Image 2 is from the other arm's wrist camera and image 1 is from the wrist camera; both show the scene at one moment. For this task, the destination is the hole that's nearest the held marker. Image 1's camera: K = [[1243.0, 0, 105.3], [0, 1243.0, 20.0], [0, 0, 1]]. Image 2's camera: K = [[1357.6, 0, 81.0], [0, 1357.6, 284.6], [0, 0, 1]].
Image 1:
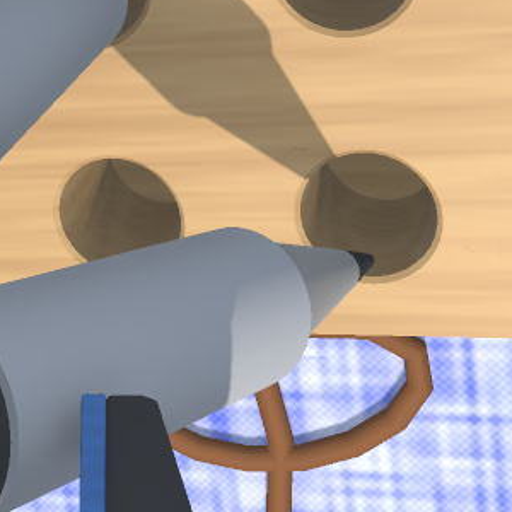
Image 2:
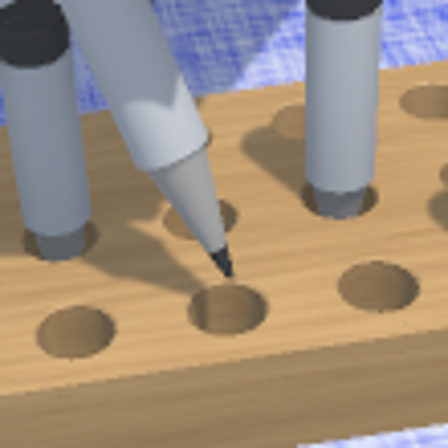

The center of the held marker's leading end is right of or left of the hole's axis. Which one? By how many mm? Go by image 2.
Right, 1 mm
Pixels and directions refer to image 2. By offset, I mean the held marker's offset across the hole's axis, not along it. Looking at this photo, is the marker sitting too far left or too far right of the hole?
It's sitting too far right.
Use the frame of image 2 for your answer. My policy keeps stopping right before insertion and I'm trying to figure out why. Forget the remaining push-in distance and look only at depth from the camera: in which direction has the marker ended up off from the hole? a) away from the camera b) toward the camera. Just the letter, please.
b
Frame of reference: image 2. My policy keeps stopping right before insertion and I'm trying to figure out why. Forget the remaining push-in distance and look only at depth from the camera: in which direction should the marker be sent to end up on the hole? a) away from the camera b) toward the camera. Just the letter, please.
a
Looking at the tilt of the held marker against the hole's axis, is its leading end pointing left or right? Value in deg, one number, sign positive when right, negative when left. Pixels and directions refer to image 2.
20
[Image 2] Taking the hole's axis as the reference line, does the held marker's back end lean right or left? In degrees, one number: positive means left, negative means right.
20
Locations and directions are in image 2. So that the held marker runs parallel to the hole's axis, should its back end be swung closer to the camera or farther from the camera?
Closer
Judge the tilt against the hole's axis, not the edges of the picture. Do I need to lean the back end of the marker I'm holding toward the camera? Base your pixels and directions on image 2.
Yes.
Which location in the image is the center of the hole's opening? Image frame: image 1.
[367, 217]
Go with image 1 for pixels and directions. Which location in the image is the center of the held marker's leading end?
[368, 260]
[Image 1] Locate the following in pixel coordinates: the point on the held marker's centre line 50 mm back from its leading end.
[174, 330]
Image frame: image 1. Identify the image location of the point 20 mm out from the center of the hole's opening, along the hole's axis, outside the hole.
[353, 282]
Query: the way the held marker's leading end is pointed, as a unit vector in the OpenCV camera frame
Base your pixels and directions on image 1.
[0.59, 0.01, 0.81]
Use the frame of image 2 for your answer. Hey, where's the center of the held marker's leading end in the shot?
[230, 277]
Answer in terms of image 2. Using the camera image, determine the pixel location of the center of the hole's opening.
[227, 306]
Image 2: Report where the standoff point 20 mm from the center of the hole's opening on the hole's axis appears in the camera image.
[224, 244]
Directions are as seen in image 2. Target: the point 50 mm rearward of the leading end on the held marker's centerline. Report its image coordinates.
[148, 98]
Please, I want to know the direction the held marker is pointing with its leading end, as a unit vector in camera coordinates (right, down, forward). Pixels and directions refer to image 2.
[0.42, 0.83, 0.36]
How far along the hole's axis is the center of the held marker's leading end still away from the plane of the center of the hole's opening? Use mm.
11 mm
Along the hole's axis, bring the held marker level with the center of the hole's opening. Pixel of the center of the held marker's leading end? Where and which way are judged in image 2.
[232, 310]
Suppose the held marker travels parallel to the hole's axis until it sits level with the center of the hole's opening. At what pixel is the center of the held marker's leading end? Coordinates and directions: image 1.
[374, 227]
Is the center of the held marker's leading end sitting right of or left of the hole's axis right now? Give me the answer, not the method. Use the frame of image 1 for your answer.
Right
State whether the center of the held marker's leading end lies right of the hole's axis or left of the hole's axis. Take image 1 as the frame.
Right
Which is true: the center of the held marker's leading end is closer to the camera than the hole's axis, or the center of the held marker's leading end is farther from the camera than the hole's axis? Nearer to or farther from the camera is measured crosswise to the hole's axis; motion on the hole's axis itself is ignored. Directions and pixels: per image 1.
Farther
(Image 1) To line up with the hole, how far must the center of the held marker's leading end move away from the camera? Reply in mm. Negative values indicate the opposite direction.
-1
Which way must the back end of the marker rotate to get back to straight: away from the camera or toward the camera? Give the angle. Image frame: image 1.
Away from the camera, 13°
